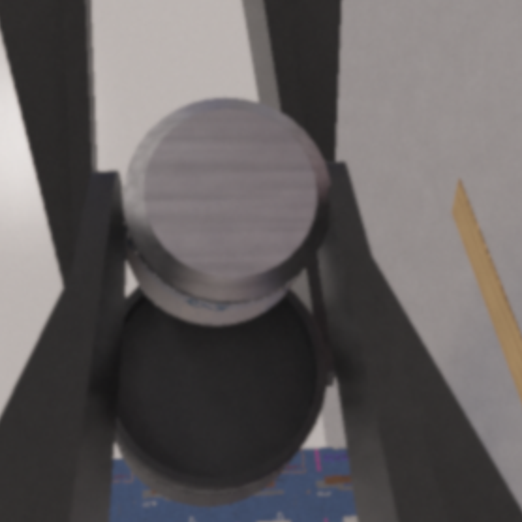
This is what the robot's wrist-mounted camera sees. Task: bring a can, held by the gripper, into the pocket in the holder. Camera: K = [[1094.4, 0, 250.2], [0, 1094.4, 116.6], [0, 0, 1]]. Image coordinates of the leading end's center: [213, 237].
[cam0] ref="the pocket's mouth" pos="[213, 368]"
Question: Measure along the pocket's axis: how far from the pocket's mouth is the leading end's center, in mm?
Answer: Hard to tell from nearly end-on: about 0 to 5 mm. A side view would settle it.

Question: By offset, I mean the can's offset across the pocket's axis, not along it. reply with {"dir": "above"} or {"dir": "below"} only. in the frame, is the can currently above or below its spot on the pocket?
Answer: {"dir": "above"}

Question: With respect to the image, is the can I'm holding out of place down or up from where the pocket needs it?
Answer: up

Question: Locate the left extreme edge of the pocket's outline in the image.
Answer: [108, 367]

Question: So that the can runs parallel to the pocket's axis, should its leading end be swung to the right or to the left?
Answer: Right

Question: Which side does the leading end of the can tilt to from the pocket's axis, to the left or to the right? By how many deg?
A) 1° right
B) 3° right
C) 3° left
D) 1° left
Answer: C

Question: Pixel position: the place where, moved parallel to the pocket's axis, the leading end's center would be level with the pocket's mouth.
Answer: [213, 240]

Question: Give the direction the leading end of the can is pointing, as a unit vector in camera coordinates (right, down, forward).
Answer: [-0.11, 0.32, 0.94]

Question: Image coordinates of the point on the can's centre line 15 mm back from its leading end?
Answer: [224, 207]

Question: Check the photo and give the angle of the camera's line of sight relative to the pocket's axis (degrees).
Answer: 11

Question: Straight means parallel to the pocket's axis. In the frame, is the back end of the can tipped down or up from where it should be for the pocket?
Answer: down

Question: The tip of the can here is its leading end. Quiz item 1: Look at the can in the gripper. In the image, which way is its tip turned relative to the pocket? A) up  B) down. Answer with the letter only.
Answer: A
